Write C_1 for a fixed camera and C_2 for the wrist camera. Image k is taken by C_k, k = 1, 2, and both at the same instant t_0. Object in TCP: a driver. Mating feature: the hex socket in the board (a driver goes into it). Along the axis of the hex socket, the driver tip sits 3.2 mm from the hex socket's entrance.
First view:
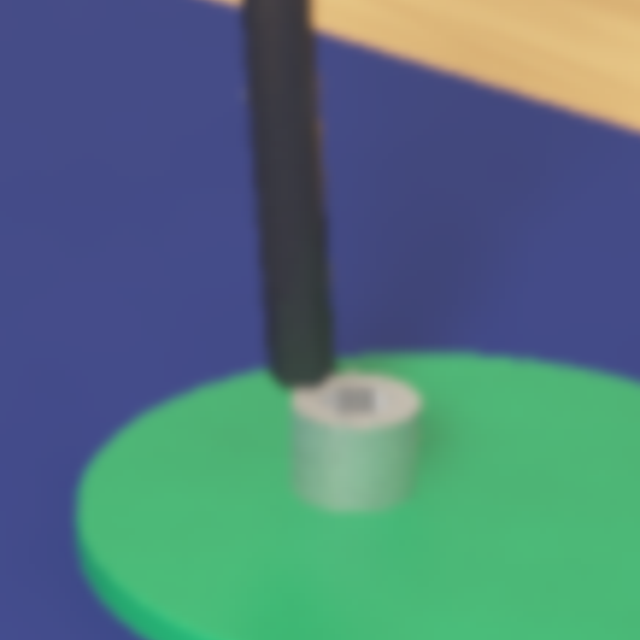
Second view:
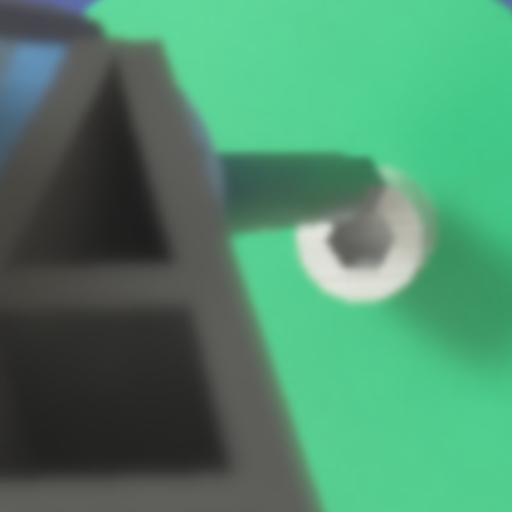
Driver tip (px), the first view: [302, 378]
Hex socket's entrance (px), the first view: [355, 400]
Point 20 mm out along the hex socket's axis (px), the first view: [363, 205]
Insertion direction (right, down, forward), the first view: [0.01, 0.88, 0.47]
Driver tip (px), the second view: [355, 185]
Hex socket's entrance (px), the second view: [360, 239]
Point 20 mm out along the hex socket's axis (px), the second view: [318, 270]
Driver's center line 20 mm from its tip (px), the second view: [306, 188]
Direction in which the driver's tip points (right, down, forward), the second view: [0.02, 0.01, 1.00]
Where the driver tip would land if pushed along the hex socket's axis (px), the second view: [361, 181]
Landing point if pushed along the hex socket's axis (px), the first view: [301, 409]

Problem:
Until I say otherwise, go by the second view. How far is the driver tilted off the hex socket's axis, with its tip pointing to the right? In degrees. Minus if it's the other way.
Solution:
1

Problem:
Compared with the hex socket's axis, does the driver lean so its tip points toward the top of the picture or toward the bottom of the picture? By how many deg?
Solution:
6° down

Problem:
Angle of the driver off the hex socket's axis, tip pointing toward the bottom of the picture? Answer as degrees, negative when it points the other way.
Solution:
6

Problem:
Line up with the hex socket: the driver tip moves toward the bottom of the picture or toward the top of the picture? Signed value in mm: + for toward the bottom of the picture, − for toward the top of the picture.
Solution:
6

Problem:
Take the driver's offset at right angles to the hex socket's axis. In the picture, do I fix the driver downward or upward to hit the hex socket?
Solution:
Fix it downward in the picture.
